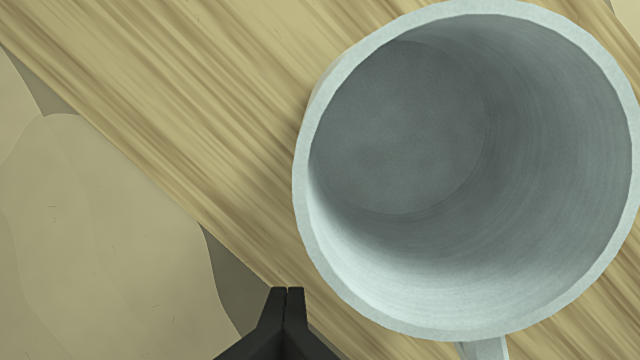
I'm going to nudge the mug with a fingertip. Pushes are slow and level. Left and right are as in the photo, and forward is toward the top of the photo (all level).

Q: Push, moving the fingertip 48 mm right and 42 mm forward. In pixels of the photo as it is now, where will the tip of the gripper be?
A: [438, 184]

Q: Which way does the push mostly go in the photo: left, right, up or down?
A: right

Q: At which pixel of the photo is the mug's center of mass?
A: [420, 160]

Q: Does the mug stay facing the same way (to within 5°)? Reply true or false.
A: true
